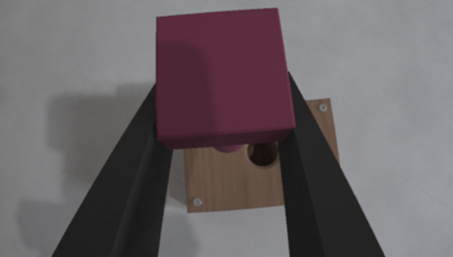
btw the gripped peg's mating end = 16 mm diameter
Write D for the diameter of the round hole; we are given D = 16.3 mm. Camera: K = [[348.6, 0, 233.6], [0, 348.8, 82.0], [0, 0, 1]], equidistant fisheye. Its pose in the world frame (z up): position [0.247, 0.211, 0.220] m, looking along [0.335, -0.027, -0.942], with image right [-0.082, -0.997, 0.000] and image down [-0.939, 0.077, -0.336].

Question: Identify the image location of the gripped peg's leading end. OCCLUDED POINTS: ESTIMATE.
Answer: (227, 134)

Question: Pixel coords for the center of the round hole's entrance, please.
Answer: (262, 150)

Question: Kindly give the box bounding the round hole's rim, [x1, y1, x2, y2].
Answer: [247, 135, 278, 166]

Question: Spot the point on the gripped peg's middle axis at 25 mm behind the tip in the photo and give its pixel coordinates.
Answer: (225, 120)

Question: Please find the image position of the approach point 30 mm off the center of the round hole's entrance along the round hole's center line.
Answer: (268, 140)

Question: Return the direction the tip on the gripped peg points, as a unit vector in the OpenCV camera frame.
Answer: [0.00, 0.34, 0.94]

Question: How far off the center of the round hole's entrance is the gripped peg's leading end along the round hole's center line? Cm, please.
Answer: Can't tell exactly from nearly end-on: probably 2.20 to 4.10 cm. A side view would help.

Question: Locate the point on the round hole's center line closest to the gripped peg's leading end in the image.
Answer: (270, 136)

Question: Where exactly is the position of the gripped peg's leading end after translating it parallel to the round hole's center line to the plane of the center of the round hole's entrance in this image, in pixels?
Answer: (228, 148)

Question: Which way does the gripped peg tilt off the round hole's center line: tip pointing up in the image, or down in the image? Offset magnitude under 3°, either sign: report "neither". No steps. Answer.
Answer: neither

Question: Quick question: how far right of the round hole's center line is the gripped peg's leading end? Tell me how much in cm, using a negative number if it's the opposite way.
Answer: -1.75

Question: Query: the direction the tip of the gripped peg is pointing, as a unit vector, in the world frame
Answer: [0.00, 0.00, -1.00]

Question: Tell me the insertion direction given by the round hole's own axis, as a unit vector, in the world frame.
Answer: [0.00, 0.00, -1.00]

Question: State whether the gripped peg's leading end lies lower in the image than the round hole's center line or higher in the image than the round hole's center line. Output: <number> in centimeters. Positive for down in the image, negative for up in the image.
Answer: -0.10

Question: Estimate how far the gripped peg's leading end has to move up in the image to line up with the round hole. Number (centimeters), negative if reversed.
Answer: -0.10

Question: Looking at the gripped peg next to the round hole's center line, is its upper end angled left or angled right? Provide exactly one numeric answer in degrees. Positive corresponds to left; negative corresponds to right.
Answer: 0

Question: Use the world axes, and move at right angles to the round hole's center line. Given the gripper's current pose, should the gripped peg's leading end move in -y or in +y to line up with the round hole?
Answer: -y
